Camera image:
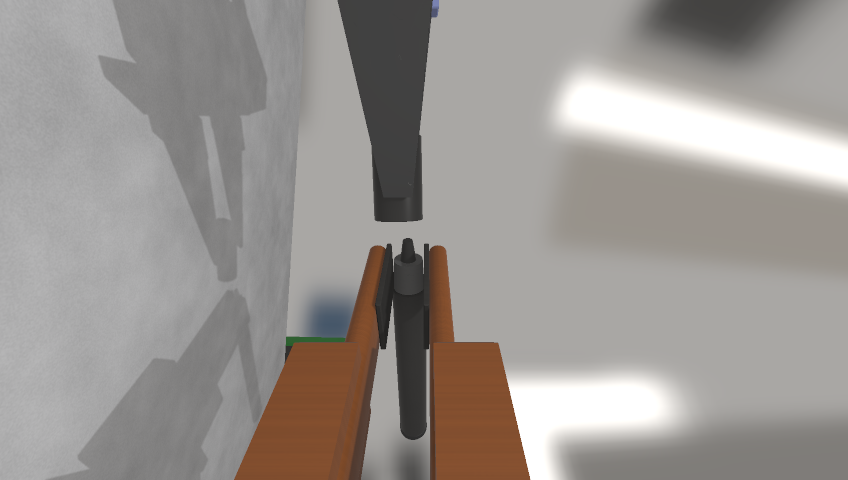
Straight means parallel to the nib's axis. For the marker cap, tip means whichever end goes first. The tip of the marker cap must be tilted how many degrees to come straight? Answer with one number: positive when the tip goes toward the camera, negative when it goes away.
-18°

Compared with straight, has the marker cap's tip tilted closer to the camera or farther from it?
Closer to the camera.

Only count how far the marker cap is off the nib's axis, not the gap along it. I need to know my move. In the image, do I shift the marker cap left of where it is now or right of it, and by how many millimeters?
Right of it, 3.4 mm

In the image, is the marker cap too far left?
Yes

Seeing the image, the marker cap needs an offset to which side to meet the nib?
The right

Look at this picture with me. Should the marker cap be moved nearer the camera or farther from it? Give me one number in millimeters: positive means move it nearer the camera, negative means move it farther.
-4.4 mm

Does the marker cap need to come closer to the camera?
No.
